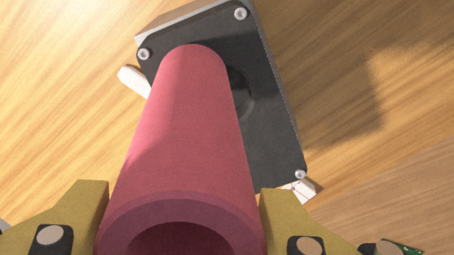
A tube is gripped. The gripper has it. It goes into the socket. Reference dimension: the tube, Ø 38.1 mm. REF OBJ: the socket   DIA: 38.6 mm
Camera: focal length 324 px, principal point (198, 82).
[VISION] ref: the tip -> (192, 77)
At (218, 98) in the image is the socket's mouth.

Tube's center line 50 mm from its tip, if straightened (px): (189, 119)
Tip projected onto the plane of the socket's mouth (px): (192, 75)
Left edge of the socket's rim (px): (184, 99)
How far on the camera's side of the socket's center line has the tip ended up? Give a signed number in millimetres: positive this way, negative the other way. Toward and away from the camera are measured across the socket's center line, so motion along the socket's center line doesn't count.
14
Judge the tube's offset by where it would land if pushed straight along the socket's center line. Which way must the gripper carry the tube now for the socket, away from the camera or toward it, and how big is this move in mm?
Away from the camera, 14 mm.
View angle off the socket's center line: 24°
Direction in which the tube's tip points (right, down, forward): [0.01, -0.36, 0.93]
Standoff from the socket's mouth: 4 mm
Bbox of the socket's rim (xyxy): [184, 66, 251, 127]
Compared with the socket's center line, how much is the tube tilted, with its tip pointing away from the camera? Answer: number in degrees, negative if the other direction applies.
0
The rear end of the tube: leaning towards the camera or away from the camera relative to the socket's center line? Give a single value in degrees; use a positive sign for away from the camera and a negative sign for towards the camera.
0
